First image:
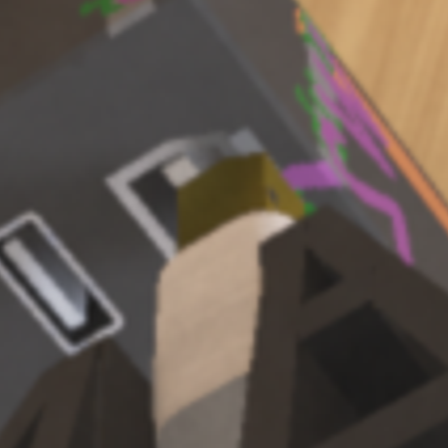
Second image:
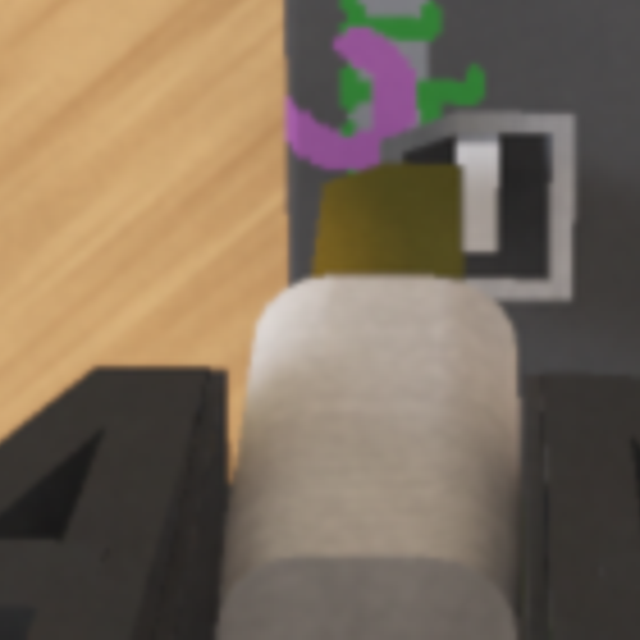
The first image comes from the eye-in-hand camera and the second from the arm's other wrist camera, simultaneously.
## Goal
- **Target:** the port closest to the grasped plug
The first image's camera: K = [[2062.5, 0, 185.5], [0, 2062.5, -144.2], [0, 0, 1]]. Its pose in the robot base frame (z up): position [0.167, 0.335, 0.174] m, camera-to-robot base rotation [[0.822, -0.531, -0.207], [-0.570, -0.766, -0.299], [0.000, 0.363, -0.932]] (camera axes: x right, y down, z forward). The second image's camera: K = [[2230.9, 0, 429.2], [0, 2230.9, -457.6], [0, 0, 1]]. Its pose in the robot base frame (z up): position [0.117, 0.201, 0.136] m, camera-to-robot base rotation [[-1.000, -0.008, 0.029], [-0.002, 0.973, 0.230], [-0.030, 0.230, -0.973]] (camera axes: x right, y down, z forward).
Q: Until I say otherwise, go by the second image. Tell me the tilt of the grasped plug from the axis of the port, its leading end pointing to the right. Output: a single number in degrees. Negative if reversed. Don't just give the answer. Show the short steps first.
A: Leading end at (394, 230)
20 mm back along its center line: (378, 477)
If it were straight, that would be at (373, 473)
The difference has a component of 5.7 px to the right
At about 22.98 px/mm, that's 5.7 / 22.98 = 0.2 mm
Its rear end leans asin(0.2 / 20) = 1° that way, so its leading end points to the left
Final answer: -1

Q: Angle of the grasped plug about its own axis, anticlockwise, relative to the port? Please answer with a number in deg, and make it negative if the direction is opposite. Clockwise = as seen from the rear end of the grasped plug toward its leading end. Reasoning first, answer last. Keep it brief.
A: Across its leading end, its midline runs from (324, 229) to (463, 230)
Matched to the port, that would run from (324, 229) to (463, 230)
So it's rolled about 0°
Final answer: 0

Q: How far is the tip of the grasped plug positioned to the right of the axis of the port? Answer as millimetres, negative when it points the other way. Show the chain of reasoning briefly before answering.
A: Leading end at (394, 230), port at (476, 205)
Gap along the axis ≈ 3.5 mm
Pushed straight in, it lands at (397, 195)
Its miss has a component of 80.0 px to the left
Scale that way ≈ 18.61 px/mm
Offset = 80.0 / 18.61 = 4.3 mm
Final answer: -4.3

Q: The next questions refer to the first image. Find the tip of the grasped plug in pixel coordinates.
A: (245, 197)

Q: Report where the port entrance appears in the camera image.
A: (196, 196)

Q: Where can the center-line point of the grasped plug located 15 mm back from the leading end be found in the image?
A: (247, 304)

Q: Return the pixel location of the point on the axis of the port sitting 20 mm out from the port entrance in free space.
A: (198, 340)

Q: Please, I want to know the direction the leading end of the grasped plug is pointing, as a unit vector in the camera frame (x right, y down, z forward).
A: [0.02, -0.36, 0.93]

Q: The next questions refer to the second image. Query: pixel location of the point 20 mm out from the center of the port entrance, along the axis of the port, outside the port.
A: (472, 436)

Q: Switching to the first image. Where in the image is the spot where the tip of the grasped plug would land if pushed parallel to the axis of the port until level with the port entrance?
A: (244, 175)

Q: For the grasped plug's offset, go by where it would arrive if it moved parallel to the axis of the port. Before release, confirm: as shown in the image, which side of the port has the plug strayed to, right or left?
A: Right

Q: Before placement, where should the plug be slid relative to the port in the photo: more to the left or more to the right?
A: It should be slid more to the left.

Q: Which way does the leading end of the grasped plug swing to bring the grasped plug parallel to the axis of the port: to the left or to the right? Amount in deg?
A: 1° left
